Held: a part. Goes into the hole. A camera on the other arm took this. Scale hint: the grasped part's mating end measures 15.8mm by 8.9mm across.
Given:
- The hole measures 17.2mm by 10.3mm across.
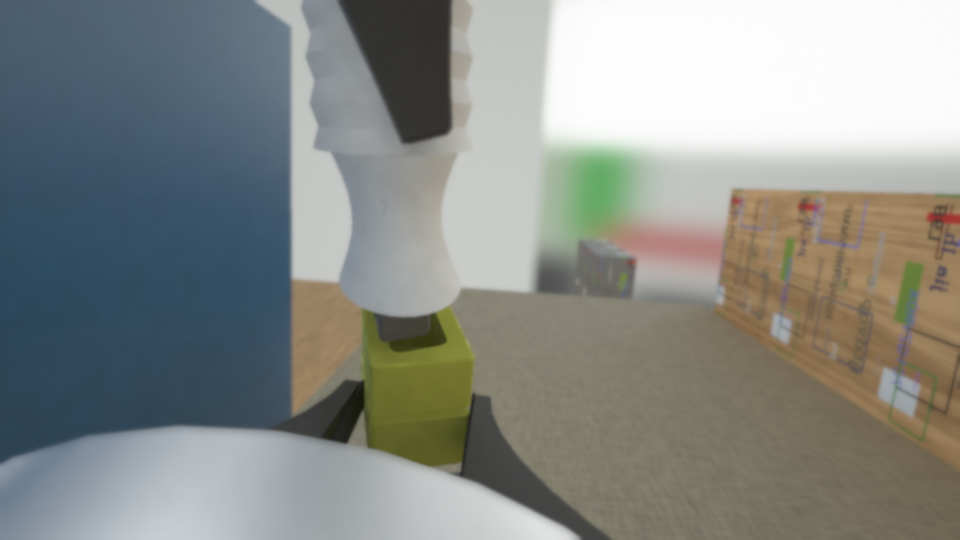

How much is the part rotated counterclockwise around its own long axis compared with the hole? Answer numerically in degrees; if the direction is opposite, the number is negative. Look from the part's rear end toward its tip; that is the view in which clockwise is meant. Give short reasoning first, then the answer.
Across its tip, its midline runs from [377, 325] to [423, 320]
Matched to the hole, that would run from [377, 325] to [423, 320]
So it's rolled about 0°
=> 0
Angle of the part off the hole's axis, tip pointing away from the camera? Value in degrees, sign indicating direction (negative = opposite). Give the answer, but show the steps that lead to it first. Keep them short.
If it were straight, the part would be seen about 62° from end-on
It's seen about 67° from end-on
Its rear end leans 67 - 62 = 5° away from the camera, so its tip points toward the camera
=> -5
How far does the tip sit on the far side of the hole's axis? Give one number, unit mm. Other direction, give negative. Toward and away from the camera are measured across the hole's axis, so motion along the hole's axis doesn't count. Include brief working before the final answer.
Tip at [400, 322], hole at [413, 326]
Gap along the axis ≈ 1.0 mm
Pushed straight in, it lands at [400, 327]
Its miss has a component of 1.4 px toward the camera
Scale that way ≈ 2.64 px/mm
Offset = 1.4 / 2.64 = 0.5 mm
=> -0.5
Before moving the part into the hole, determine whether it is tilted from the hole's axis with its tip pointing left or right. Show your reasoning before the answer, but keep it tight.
Tip at [400, 322]
30 mm back along its center line: [393, 154]
If it were straight, that would be at [405, 157]
The difference has a component of 12.7 px left
At about 6.24 px/mm, that's 12.7 / 6.24 = 2.0 mm
Its rear end leans asin(2.0 / 30) = 4° that way, so its tip points right
=> Right
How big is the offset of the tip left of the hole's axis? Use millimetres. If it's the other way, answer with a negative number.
+2.4
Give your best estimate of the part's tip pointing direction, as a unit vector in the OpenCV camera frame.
[-0.01, 0.96, 0.30]
